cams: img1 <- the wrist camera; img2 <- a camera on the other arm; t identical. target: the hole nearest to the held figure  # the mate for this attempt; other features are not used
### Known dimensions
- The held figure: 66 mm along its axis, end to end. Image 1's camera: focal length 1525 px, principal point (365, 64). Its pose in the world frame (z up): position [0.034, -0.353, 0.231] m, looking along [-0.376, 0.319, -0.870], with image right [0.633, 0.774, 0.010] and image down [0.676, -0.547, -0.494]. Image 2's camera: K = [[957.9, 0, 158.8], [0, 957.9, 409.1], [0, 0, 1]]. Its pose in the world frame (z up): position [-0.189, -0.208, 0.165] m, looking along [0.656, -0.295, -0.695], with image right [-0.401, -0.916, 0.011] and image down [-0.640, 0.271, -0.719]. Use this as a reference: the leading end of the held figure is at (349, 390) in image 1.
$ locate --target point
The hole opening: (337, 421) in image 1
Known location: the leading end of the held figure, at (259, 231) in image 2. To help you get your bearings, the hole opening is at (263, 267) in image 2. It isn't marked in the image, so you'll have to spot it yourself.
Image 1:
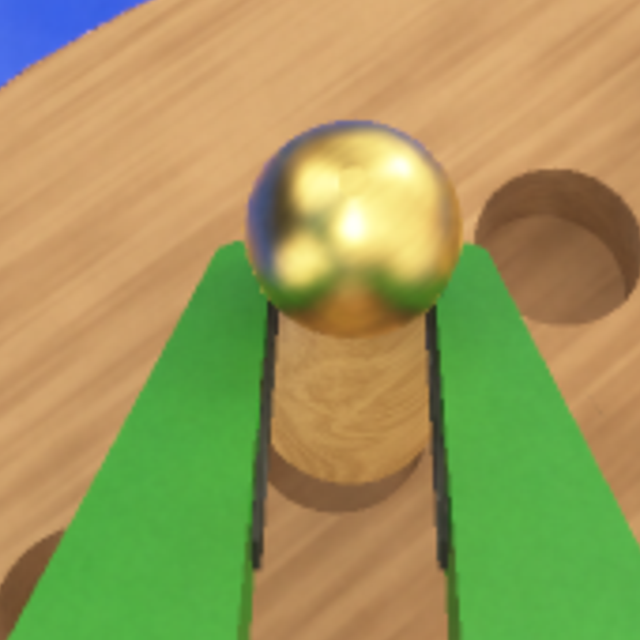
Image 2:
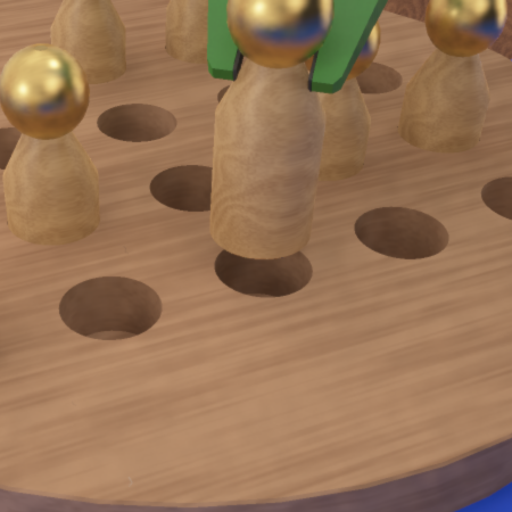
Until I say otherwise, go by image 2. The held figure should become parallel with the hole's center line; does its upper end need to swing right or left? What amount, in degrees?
right, 0.3 degrees
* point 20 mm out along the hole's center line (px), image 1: (336, 376)
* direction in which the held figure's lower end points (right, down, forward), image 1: [-0.02, 0.49, 0.87]
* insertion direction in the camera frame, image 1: [-0.01, 0.49, 0.87]
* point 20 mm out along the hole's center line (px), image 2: (270, 200)
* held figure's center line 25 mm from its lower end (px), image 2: (268, 139)
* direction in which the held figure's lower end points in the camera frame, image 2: [-0.01, 0.72, 0.69]
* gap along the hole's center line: 11 mm
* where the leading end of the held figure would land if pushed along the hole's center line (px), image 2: (256, 268)
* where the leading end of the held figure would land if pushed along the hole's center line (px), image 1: (349, 415)
